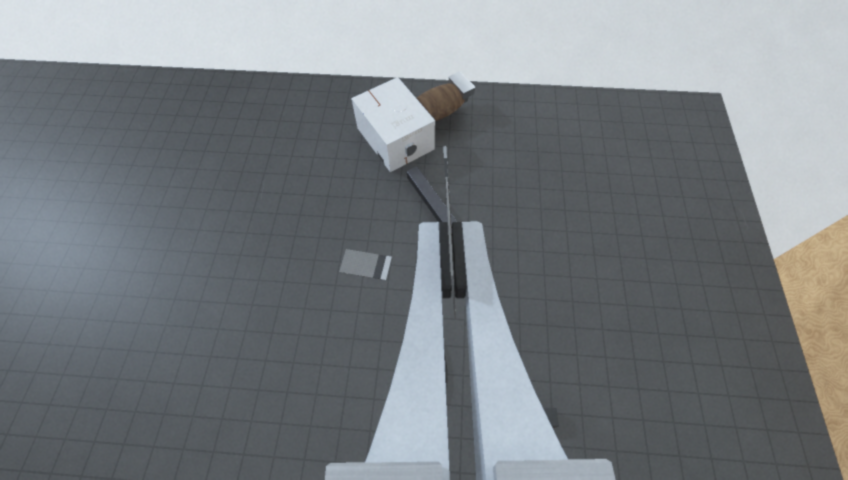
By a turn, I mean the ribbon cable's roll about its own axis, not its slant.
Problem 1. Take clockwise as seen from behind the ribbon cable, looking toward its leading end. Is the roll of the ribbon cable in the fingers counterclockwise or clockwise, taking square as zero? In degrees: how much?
4.7° counterclockwise
